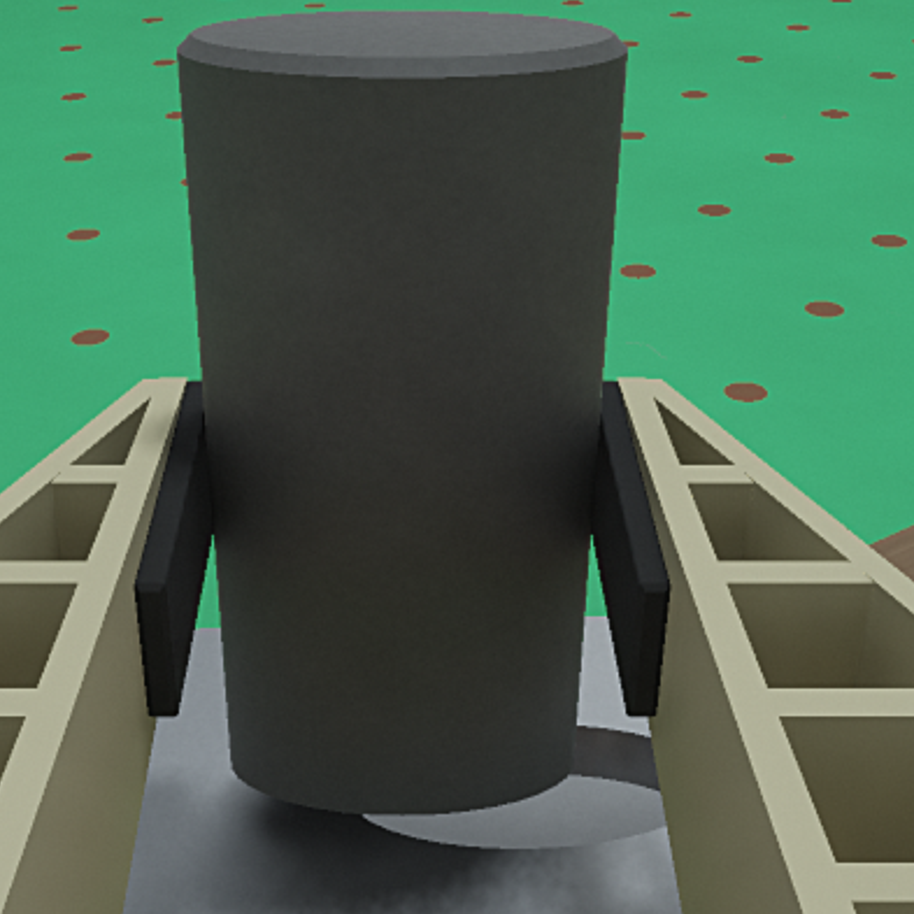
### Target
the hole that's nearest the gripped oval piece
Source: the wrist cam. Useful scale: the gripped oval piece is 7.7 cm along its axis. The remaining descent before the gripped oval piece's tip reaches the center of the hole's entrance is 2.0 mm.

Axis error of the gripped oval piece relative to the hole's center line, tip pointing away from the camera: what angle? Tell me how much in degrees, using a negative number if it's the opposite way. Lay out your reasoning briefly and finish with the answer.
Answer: If it were straight, the gripped oval piece would be seen about 48° from end-on
It's seen about 48° from end-on
Its top leans 48 - 48 = 0°
Final answer: 0

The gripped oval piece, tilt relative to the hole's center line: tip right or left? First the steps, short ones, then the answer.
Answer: Tip at (402, 768)
50 mm back along its center line: (402, 340)
If it were straight, that would be at (380, 338)
The difference has a component of 21.6 px right
At about 11.28 px/mm, that's 21.6 / 11.28 = 1.9 mm
Its top leans asin(1.9 / 50) = 2° that way, so its tip points left
Final answer: left

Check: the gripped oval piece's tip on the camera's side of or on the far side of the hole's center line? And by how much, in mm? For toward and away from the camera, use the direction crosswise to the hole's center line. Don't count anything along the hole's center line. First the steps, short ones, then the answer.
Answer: Tip at (402, 768), hole at (528, 783)
Gap along the axis ≈ 2.0 mm
Pushed straight in, it lands at (403, 782)
Its miss has a component of 2.1 px away from the camera
Scale that way ≈ 6.51 px/mm
Offset = 2.1 / 6.51 = 0.3 mm
Final answer: 0.3 mm to the far side

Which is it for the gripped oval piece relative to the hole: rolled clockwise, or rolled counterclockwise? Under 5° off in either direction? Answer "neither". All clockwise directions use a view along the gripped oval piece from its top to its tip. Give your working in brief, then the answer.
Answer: Across its tip, its midline runs from (246, 768) to (558, 768)
Matched to the hole, that would run from (246, 768) to (558, 768)
So it's rolled about 0°
Final answer: neither
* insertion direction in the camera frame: [0.04, 0.87, 0.50]
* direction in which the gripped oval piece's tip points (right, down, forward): [0.00, 0.86, 0.51]
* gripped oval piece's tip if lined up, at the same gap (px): (528, 768)
